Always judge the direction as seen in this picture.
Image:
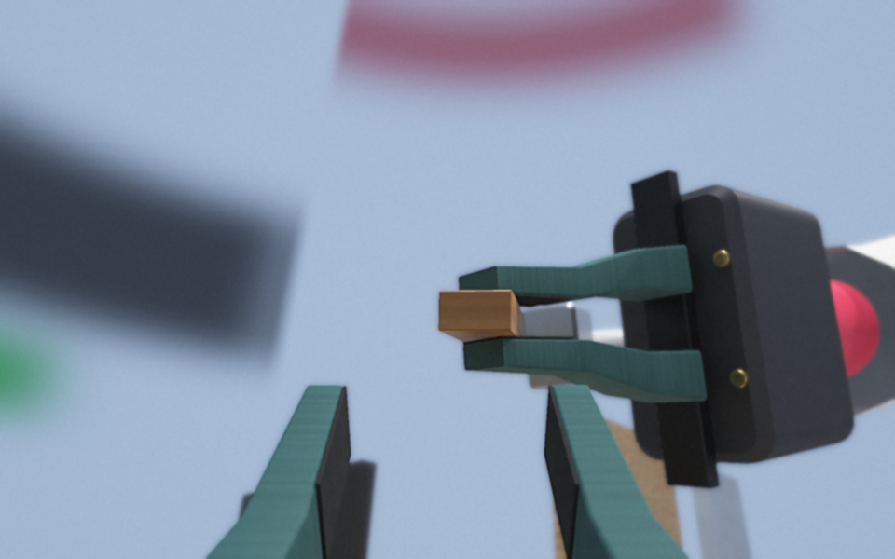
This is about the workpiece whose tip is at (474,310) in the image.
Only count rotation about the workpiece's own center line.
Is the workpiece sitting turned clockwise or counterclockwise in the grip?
clockwise
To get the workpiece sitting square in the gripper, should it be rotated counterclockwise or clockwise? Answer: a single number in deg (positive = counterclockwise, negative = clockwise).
5
